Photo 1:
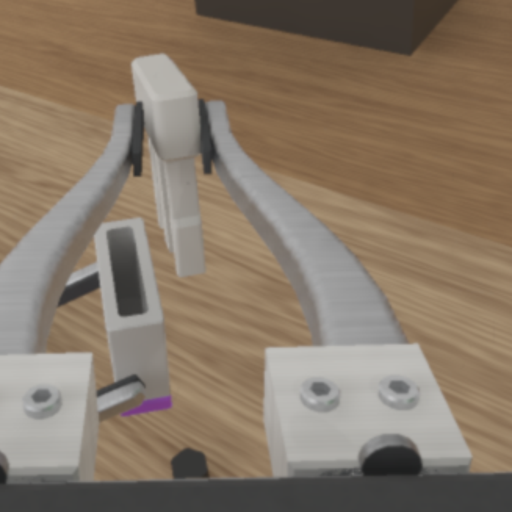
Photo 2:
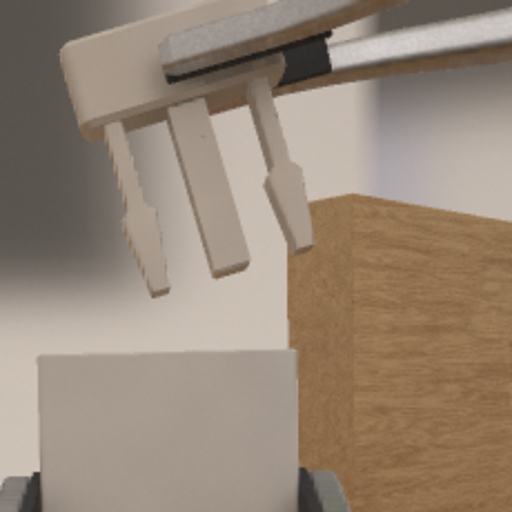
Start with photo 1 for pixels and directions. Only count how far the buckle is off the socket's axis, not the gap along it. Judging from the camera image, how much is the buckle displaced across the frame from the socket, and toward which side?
14.1 mm toward the right
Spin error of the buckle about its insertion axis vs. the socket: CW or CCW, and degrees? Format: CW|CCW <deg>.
CCW 2
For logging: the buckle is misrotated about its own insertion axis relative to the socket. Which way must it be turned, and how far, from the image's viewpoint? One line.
clockwise 2 degrees
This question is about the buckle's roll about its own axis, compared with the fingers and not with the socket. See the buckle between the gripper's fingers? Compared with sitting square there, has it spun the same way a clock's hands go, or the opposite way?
It has spun the opposite way to a clock's hands, by 9°.
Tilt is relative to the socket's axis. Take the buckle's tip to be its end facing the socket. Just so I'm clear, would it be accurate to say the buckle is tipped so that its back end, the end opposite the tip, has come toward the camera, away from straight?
No
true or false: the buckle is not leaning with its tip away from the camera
true
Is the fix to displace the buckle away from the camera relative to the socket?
Yes
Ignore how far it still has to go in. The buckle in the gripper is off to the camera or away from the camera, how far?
To the camera, 10.1 mm.
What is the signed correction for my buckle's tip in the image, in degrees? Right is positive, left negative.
-2°
